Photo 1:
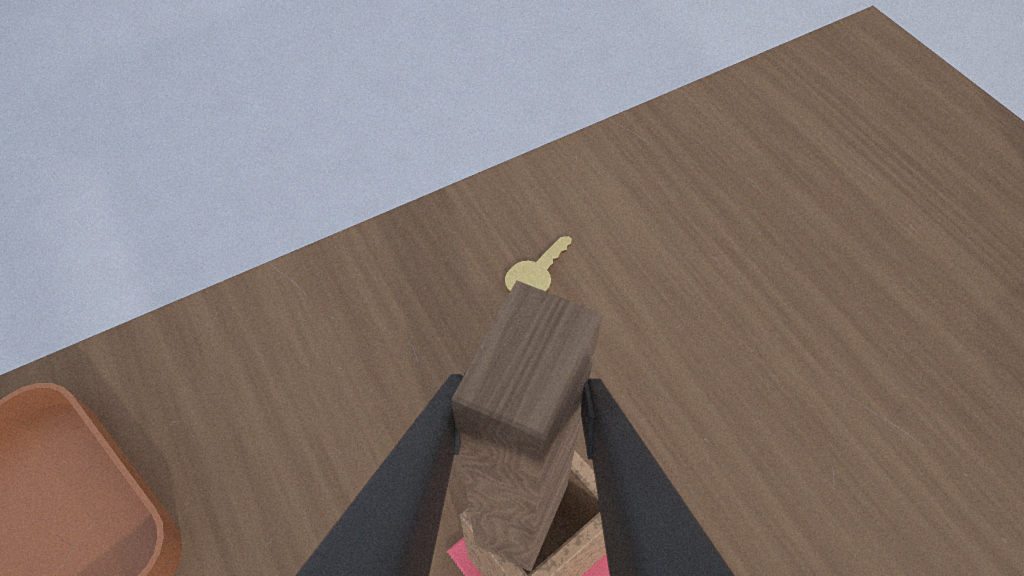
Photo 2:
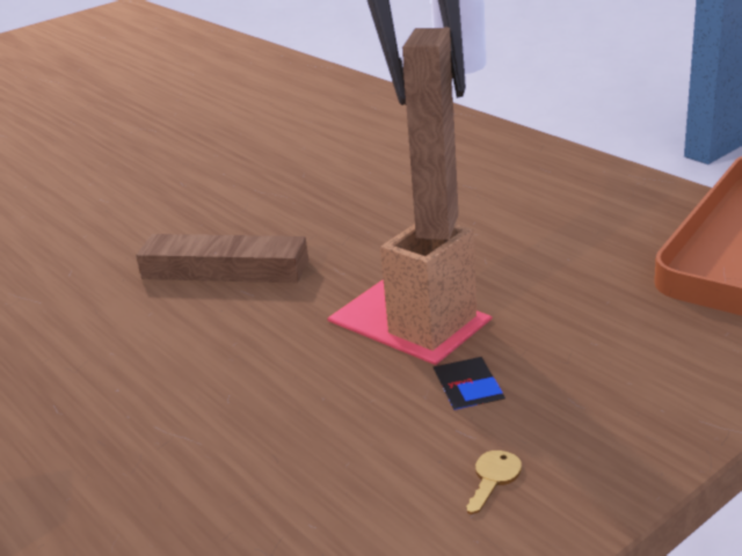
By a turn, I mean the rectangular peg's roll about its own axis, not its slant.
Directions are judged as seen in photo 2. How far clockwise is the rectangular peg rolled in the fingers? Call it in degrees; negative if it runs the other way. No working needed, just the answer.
+23
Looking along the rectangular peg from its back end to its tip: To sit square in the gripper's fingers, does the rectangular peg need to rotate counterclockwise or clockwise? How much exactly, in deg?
23° counterclockwise
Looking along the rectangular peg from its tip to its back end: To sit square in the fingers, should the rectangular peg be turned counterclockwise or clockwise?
clockwise
